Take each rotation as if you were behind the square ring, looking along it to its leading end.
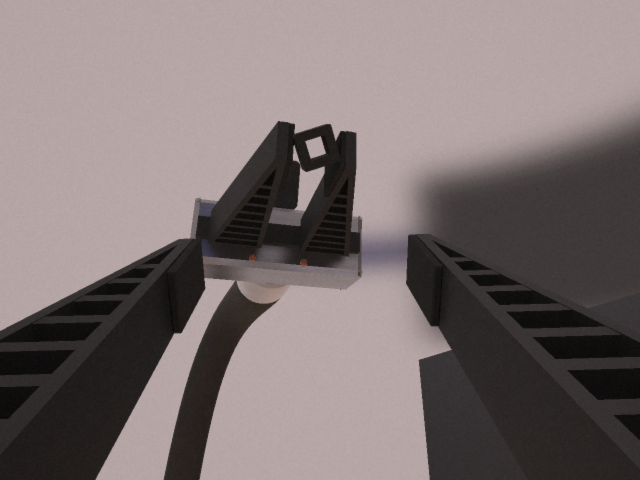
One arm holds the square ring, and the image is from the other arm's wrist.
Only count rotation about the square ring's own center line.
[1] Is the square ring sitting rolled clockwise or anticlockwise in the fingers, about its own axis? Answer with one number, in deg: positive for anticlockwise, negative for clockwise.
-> -25
